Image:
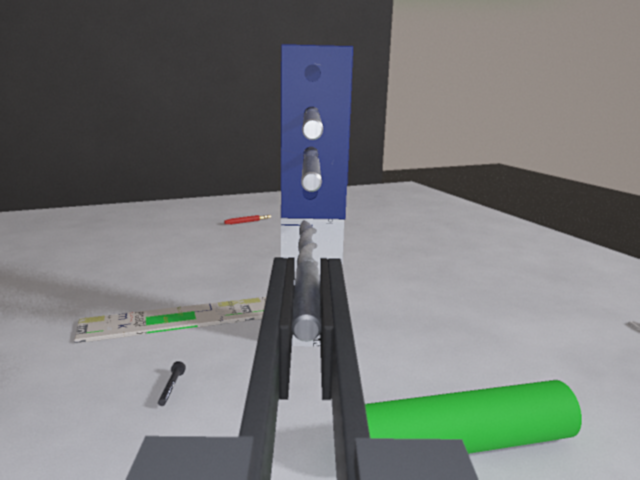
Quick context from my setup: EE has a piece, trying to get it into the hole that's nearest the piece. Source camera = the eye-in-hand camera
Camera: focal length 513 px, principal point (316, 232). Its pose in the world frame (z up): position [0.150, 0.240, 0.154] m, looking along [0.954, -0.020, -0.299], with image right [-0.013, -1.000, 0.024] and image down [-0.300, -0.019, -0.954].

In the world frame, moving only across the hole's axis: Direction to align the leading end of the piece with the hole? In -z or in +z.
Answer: +z
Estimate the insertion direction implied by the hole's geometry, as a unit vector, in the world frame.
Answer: [1.00, 0.00, 0.00]
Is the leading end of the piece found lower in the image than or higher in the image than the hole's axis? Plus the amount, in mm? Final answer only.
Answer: lower, 3.2 mm
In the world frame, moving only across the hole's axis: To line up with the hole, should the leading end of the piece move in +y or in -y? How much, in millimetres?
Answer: -y, 0.8 mm
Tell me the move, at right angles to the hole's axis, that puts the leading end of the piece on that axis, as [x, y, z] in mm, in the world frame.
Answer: [0.0, -0.8, 3.2]
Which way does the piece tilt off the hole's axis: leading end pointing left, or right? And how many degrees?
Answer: 0 degrees
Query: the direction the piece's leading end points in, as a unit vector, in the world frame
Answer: [1.00, 0.00, 0.00]
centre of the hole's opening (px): (310, 192)
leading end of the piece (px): (308, 227)
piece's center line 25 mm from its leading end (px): (307, 247)
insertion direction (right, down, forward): [-0.01, -0.30, 0.95]
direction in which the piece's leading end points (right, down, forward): [-0.01, -0.30, 0.95]
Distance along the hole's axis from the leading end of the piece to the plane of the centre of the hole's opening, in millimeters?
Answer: Hard to tell from nearly end-on: probably 37 to 63 mm. A side view would settle it.
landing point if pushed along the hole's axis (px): (308, 198)
